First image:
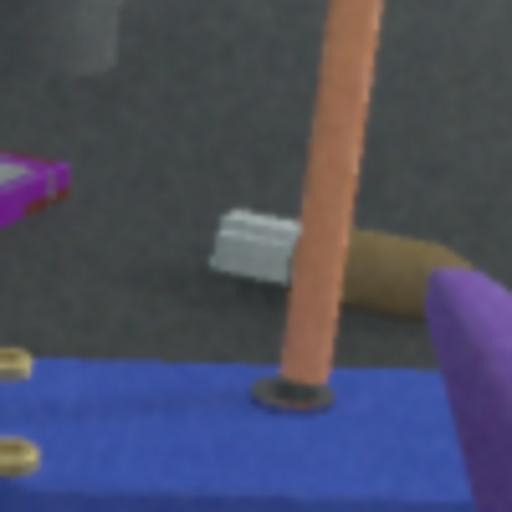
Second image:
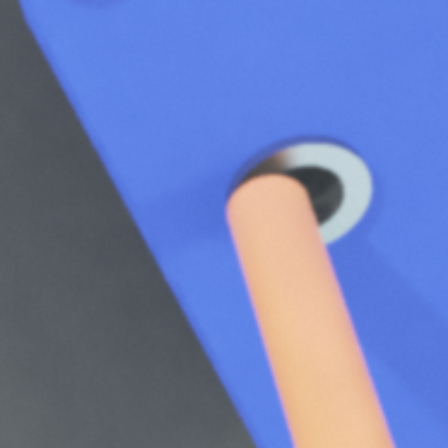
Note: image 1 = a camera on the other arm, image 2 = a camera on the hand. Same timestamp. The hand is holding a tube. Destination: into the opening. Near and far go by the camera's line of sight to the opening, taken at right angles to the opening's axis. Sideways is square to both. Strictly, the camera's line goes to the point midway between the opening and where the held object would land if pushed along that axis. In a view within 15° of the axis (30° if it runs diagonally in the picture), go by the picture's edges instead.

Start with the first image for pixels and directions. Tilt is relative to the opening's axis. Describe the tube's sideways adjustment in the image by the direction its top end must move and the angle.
Left, 2°

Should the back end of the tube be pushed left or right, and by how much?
Left, 2°

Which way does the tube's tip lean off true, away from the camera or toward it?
Toward

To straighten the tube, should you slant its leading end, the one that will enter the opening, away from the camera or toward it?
away

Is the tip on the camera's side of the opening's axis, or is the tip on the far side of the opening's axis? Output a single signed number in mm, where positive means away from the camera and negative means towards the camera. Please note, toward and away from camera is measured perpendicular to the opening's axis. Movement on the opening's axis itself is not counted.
3

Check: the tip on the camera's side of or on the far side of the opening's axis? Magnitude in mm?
Far side, 3 mm

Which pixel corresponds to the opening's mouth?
(292, 391)

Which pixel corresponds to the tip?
(304, 374)

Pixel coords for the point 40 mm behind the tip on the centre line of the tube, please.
(346, 66)

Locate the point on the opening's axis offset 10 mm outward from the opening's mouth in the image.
(299, 317)

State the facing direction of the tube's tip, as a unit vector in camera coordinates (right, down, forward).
[-0.10, 0.95, 0.29]

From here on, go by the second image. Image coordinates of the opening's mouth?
(300, 199)

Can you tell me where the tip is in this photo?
(267, 207)

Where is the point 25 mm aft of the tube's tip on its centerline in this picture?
(336, 423)

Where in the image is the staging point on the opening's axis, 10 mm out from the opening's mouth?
(332, 281)

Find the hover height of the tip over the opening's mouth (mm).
1 mm

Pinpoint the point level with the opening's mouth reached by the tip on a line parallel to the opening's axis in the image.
(263, 196)

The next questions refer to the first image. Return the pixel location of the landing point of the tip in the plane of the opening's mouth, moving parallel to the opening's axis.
(303, 384)
